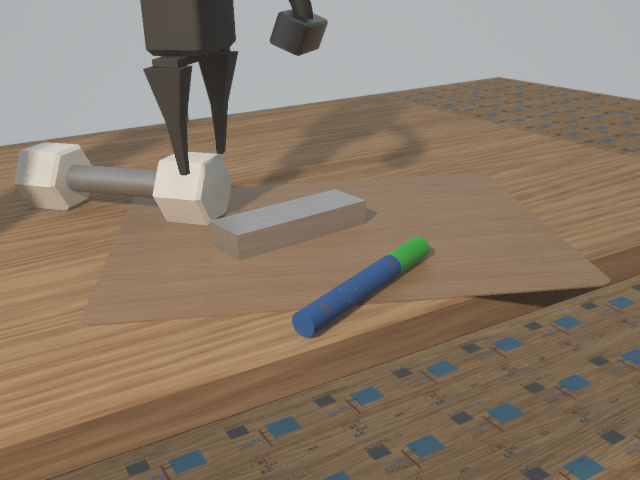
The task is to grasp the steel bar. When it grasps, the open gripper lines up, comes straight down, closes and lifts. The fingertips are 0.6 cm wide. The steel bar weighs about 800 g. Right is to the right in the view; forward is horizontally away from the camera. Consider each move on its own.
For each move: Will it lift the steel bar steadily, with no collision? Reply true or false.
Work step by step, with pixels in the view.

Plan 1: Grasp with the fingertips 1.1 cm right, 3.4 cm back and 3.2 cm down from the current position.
Open fingertips: (197, 228) and (230, 202)
Their height above the table: 2.4 cm
Way in: clear.
Between the pads: nothing. They close 0.4 cm short of it.
Answer: false

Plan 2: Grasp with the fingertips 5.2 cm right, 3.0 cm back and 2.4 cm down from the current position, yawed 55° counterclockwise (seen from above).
Open fingertips: (247, 193) and (290, 211)
Their height above the table: 3.2 cm
Way in: clear.
Between the pads: nothing. They close 1.2 cm short of it.
Answer: false
